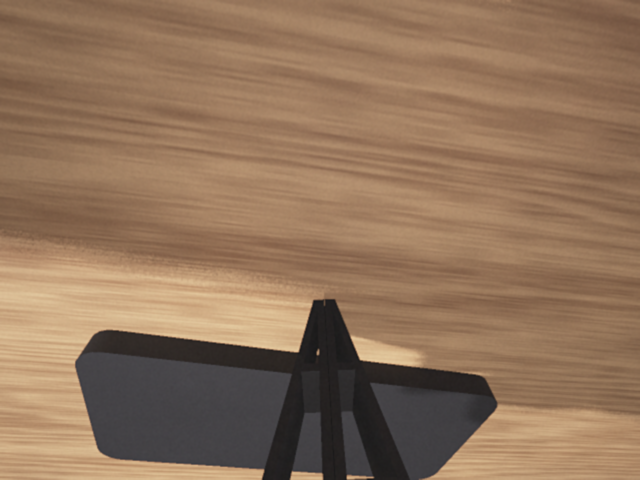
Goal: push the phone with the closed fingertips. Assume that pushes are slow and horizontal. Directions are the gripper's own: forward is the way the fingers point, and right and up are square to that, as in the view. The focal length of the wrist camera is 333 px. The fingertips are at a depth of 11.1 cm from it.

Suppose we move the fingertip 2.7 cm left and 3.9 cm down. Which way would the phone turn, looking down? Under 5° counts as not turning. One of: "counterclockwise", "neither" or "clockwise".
counterclockwise
